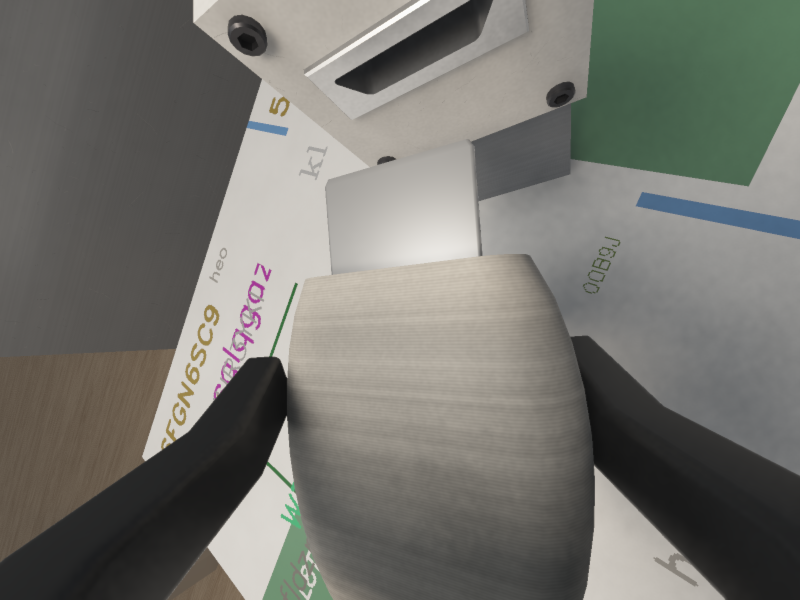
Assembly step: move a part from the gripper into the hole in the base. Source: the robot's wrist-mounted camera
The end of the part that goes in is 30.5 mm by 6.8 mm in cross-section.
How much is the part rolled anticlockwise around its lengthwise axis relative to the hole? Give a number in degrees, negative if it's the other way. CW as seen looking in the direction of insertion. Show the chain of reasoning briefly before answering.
Across its tip, its midline runs from (338, 184) to (470, 147)
Matched to the hole, that would run from (339, 184) to (469, 146)
So it's rolled about 1° clockwise
Final answer: -1

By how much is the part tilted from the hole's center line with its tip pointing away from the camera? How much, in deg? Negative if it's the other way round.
-8

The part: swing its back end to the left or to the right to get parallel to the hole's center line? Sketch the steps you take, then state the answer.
Tip at (397, 167)
50 mm back along its center line: (417, 427)
If it were straight, that would be at (425, 441)
The difference has a component of 9.3 px to the left
At about 5.54 px/mm, that's 9.3 / 5.54 = 1.7 mm
Its back end leans asin(1.7 / 50) = 2° that way, so its tip points to the right
Final answer: right

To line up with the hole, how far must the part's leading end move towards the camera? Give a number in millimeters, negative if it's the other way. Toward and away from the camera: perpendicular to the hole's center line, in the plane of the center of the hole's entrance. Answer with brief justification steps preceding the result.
Tip at (397, 167), hole at (412, 55)
Gap along the axis ≈ 18.1 mm
Pushed straight in, it lands at (389, 83)
Its miss has a component of 24.0 px further from the camera
Scale that way ≈ 4.47 px/mm
Offset = 24.0 / 4.47 = 5.4 mm
Final answer: +5.4
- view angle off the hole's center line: 45°
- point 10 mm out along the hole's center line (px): (418, 104)
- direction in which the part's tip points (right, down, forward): [-0.07, -1.00, 0.00]
